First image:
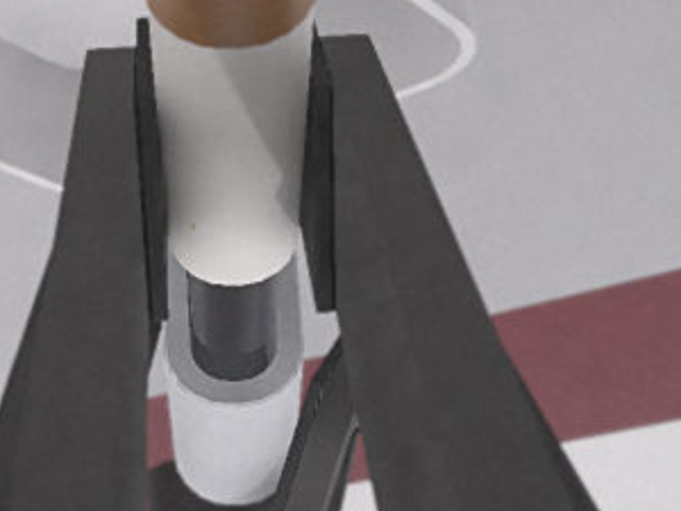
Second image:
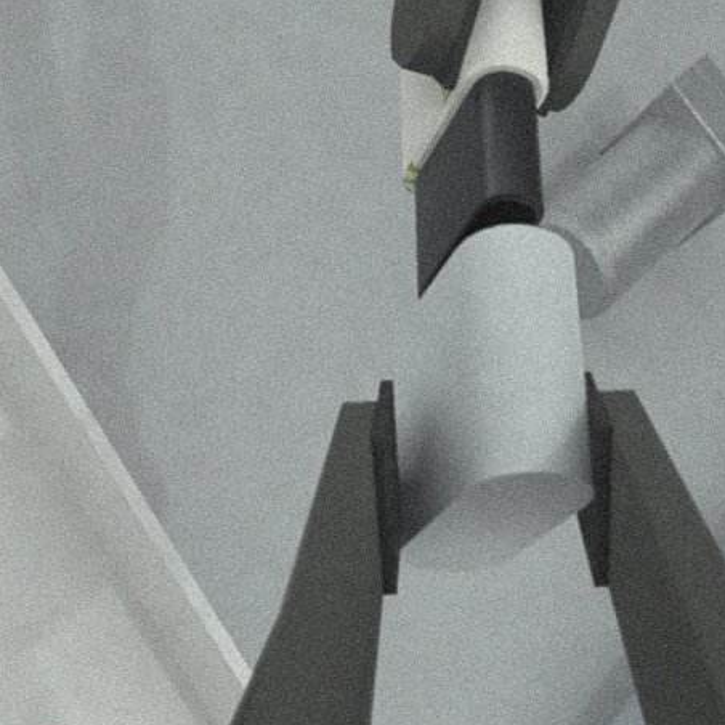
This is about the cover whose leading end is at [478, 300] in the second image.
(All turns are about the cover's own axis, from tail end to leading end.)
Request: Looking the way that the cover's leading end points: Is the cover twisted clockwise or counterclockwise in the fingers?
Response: clockwise
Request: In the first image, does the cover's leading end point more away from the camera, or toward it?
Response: toward
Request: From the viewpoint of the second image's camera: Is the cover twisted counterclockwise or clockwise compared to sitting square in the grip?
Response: clockwise
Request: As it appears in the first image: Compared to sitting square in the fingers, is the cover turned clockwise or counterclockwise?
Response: counterclockwise
